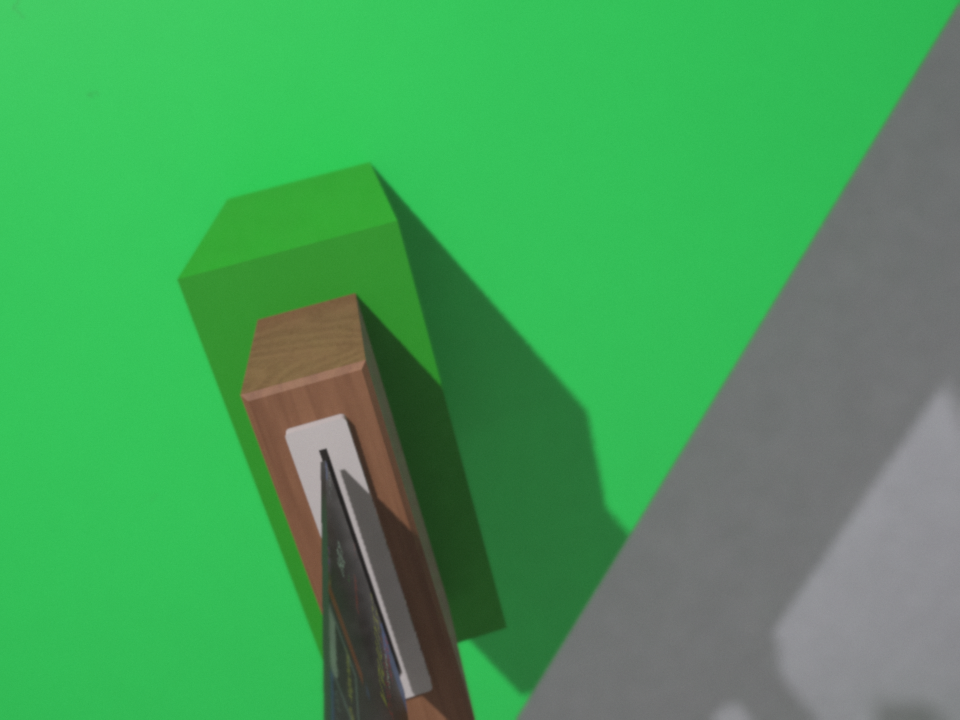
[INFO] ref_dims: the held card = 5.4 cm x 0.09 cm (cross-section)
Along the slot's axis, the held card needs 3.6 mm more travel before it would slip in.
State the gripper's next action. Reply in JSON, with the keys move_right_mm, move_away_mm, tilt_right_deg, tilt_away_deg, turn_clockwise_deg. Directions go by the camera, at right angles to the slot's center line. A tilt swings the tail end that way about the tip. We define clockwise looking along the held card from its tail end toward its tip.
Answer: {"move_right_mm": 0.0, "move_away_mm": 0.0, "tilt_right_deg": 0, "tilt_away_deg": -1, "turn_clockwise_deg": 0}
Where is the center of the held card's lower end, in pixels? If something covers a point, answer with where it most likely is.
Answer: (365, 583)
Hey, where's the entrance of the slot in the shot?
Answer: (364, 572)
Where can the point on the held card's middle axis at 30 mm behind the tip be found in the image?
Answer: (375, 698)
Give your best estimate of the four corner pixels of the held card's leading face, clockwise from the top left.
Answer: (322, 468), (327, 466), (402, 685), (398, 686)
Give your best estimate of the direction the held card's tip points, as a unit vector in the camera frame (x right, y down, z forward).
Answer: [-0.18, -0.35, 0.92]
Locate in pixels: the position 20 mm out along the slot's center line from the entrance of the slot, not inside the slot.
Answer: (370, 639)
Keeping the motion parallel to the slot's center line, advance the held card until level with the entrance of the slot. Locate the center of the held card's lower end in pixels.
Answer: (364, 572)
